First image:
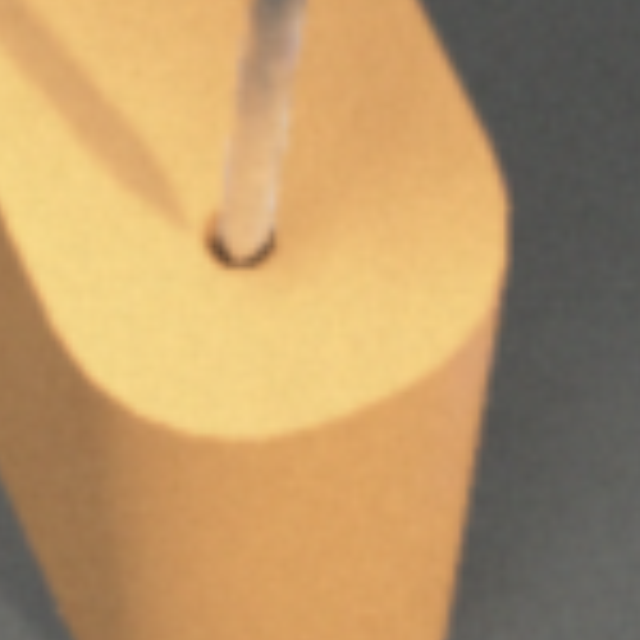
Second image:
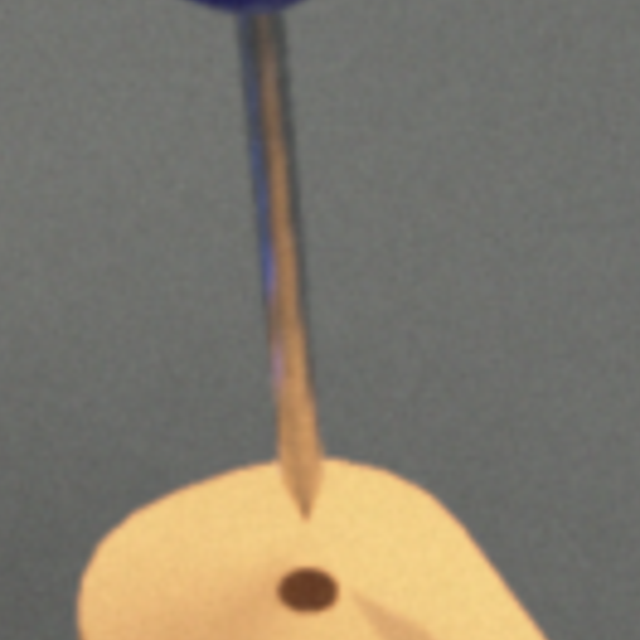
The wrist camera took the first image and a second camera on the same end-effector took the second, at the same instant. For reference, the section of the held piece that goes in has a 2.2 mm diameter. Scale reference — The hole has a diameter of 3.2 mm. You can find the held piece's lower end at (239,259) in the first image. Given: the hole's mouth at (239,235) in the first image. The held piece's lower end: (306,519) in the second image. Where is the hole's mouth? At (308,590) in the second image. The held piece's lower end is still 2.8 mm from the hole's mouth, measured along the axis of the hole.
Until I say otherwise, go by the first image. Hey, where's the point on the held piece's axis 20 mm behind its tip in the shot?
(269,45)
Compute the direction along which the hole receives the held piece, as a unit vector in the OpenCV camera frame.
[-0.04, 0.27, 0.96]
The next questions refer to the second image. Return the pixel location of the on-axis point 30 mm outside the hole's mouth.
(303,125)
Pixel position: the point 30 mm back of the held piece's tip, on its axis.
(262,49)
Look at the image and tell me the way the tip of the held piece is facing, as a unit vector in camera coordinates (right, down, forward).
[0.09, 0.71, 0.70]
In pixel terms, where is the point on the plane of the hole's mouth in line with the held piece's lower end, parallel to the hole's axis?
(306,557)
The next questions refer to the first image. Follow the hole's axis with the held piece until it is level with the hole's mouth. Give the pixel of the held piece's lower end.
(239,284)
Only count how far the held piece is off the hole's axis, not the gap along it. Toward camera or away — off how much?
2 mm toward the camera.
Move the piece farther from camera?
Yes
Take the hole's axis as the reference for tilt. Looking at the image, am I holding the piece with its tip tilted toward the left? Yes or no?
Yes
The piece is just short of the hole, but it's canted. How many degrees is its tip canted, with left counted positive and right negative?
+3°
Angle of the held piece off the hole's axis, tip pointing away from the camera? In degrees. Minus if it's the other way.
-1
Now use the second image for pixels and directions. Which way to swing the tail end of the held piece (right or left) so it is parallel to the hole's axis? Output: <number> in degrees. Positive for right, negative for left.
3
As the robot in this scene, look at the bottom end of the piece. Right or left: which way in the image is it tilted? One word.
right
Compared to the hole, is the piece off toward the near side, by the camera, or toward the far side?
Toward the far side, 2 mm.
